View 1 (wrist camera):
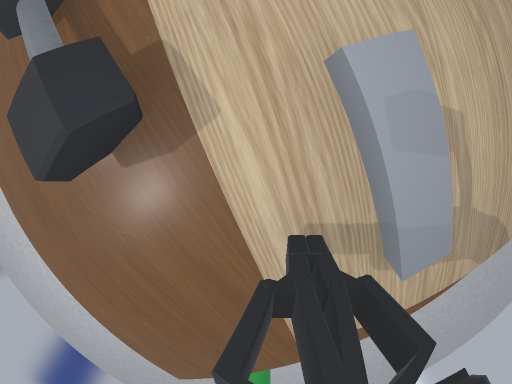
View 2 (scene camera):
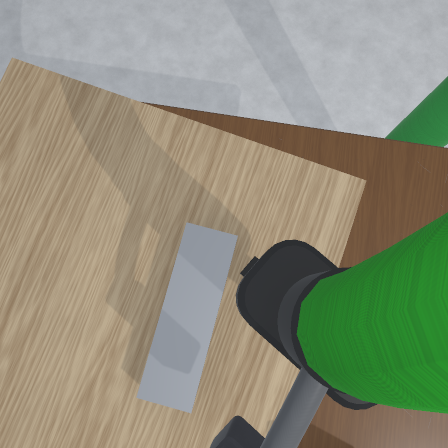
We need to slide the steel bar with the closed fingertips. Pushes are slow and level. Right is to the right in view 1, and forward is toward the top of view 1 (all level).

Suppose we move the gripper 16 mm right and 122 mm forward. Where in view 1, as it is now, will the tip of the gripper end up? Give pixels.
(344, 33)

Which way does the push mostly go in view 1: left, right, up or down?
up

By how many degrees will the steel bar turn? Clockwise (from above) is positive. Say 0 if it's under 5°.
13

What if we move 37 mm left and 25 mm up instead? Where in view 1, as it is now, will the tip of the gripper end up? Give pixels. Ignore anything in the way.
(237, 276)

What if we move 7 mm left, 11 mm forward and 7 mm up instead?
(296, 239)

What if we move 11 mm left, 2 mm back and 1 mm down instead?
(285, 250)

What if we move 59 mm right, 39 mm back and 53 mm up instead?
(399, 343)

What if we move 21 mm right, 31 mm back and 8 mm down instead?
(325, 277)

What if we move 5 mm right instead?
(311, 248)

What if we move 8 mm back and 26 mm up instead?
(309, 288)

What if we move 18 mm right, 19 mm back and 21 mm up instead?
(333, 294)
